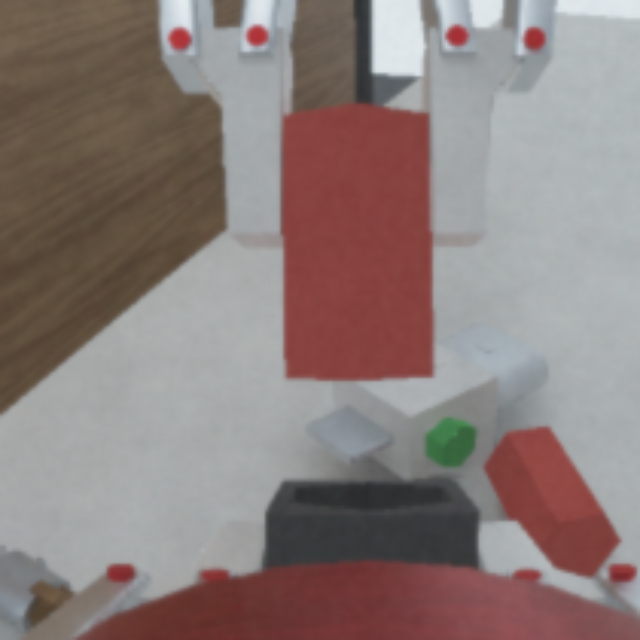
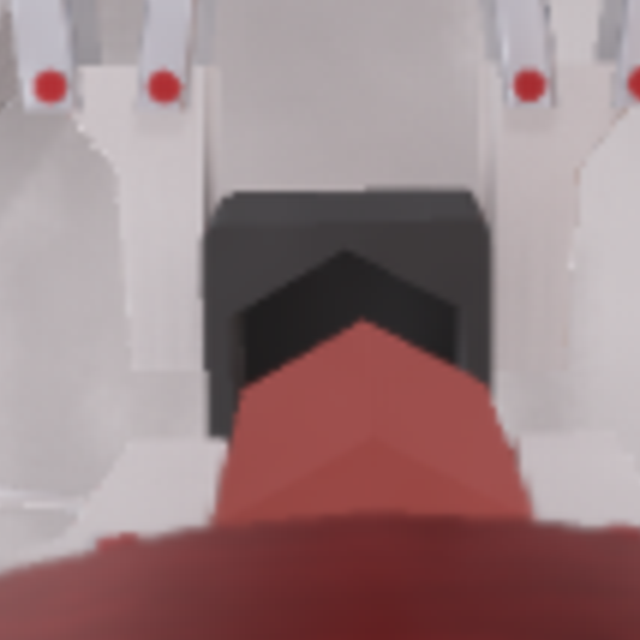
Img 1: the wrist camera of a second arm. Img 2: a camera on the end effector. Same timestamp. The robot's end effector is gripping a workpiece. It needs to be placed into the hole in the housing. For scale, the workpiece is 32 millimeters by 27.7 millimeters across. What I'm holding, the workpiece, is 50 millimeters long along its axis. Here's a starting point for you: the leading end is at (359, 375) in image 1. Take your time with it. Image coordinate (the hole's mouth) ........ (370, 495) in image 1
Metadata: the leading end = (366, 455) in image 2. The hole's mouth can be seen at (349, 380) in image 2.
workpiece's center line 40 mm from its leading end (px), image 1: (356, 170)
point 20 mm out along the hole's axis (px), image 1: (370, 391)
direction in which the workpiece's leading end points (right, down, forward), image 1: [0.01, 1.00, -0.08]
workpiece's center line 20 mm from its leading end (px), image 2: (369, 508)
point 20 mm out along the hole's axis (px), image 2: (348, 426)
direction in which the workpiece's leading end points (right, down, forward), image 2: [0.00, 0.03, 1.00]
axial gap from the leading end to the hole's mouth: 23 mm
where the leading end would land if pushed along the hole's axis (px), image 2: (365, 399)
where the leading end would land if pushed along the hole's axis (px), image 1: (359, 492)
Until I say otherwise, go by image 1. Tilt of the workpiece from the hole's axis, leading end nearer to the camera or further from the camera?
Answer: further
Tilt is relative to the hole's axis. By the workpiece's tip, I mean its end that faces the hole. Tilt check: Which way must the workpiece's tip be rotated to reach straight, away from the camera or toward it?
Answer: The tip must be rotated 2° toward the camera.
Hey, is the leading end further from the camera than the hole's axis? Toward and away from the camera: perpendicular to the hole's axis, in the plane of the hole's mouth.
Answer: yes
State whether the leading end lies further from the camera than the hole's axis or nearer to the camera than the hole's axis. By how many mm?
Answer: further, 3 mm
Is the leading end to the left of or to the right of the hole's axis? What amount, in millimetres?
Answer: left, 2 mm
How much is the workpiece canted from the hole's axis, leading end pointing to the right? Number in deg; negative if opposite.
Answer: +1
